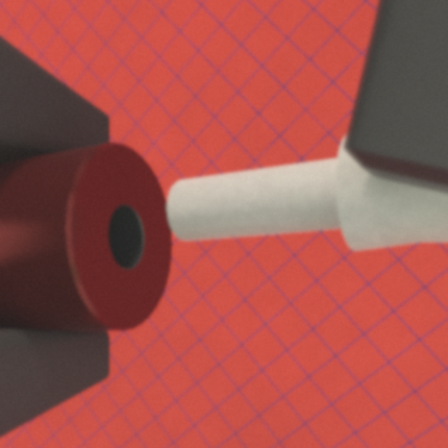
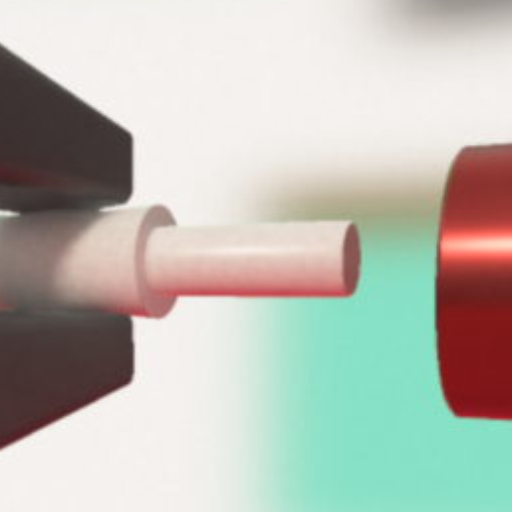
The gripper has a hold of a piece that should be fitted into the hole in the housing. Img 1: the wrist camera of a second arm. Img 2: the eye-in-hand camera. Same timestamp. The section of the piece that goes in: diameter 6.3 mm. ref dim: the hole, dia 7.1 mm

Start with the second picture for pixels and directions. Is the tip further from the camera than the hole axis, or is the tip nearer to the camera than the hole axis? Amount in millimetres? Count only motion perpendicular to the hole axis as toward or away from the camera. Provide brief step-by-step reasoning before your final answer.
The second picture: tip at (351, 259), hole at (459, 283)
The first picture: tip at (181, 211), hole at (126, 237)
Let g be the gap along the axis, d the offset away from the second picture's camera, and s the offset downward in the second picture
s ≈ -2.0 mm
In the second picture it looks 8.3 mm out along the axis: 0.99 g - 0.15 d = 8.3
In the first picture it looks -2.2 mm across the axis (down is positive): 0.98 d + 0.21 s = -2.2
Solving: g = 8.1 mm, d = -1.8 mm
=> Nearer, 1.8 mm
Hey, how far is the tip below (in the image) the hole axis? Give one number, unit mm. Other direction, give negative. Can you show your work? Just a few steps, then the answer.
Tip at (351, 259), hole at (459, 283)
Gap along the axis ≈ 8.1 mm
Pushed straight in, it lands at (455, 258)
Its miss has a component of 25.4 px toward the top of the picture
Scale that way ≈ 12.78 px/mm
Offset = 25.4 / 12.78 = 2.0 mm
=> -2.0
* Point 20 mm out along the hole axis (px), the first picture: (301, 221)
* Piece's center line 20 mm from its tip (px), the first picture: (386, 188)
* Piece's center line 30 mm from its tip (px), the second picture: (41, 263)
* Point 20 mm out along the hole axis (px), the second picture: (223, 283)
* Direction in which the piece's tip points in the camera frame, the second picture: [0.86, 0.04, -0.51]
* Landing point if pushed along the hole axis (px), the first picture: (117, 218)
